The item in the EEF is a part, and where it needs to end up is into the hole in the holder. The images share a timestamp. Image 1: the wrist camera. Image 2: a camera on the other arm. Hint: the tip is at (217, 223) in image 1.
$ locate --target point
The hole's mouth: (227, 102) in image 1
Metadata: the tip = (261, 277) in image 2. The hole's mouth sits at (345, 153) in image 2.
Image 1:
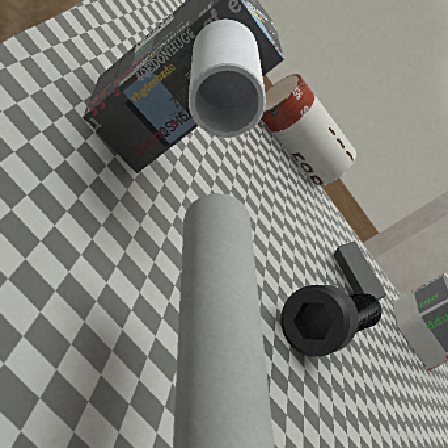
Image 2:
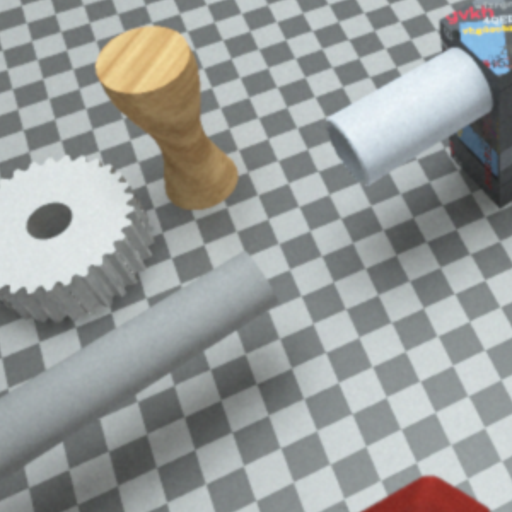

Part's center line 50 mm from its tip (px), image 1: (222, 398)
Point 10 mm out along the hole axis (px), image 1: (227, 119)
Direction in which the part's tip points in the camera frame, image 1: [-0.02, -0.60, 0.80]
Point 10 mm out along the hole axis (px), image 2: (307, 175)
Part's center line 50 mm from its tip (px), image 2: (39, 415)
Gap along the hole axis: 30.0 mm
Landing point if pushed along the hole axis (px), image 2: (374, 206)
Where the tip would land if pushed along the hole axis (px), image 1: (216, 159)
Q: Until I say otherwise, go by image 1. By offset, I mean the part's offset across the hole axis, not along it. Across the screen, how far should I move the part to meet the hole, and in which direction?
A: 2.6 mm to the right
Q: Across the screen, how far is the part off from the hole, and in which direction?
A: 2.6 mm to the left
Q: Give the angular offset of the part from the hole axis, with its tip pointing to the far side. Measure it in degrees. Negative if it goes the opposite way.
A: 0
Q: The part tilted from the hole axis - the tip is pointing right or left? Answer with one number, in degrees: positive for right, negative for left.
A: -1
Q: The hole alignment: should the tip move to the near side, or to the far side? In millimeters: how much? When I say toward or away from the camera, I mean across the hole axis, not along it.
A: Near side, 14.2 mm
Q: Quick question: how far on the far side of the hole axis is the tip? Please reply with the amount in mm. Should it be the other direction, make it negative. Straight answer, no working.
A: 14.2
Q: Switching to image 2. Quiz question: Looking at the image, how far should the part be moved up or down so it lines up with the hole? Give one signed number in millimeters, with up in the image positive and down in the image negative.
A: +14.0 mm
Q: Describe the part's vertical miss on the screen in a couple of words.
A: Too far down
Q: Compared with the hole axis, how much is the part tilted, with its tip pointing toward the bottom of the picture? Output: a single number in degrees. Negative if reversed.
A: 0
